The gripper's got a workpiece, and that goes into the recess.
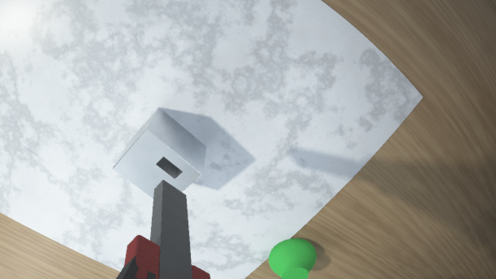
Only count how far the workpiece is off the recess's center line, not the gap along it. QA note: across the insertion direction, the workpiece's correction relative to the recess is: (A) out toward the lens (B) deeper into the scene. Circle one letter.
B
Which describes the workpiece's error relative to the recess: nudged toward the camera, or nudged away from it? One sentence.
It's nudged toward the camera.
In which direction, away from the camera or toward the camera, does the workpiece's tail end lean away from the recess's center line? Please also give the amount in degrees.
Toward, 6°
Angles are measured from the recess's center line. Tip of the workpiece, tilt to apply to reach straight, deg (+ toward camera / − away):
6°
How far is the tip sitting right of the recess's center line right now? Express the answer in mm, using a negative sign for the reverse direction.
4.5
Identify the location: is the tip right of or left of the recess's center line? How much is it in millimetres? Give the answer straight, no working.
Right, 4.5 mm
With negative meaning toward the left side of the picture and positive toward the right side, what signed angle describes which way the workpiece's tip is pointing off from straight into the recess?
-8°
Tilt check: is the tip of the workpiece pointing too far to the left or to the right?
left
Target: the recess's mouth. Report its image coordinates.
(169, 168)
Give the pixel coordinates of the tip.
(170, 191)
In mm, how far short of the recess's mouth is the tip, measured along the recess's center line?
37.4 mm
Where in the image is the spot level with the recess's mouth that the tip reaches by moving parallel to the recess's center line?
(180, 155)
